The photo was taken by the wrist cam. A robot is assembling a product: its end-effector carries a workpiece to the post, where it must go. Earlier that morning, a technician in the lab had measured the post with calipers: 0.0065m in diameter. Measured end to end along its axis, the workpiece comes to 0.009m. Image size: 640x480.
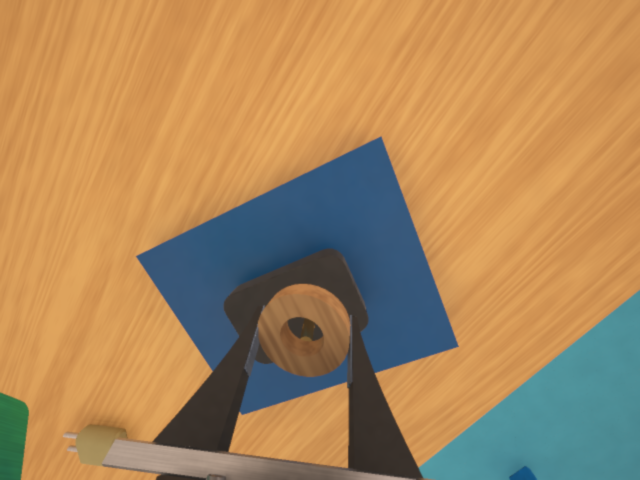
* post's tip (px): (305, 342)
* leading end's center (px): (307, 323)
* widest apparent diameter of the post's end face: 13 px
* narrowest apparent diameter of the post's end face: 11 px
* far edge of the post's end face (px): (304, 347)
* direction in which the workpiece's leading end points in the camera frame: [0.17, -0.23, 0.96]
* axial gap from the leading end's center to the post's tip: 9.1 mm
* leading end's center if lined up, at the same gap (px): (303, 355)
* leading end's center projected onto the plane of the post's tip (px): (309, 311)

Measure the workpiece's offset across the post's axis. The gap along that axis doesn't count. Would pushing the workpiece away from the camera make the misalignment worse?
No

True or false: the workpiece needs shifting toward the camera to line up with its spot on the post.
False
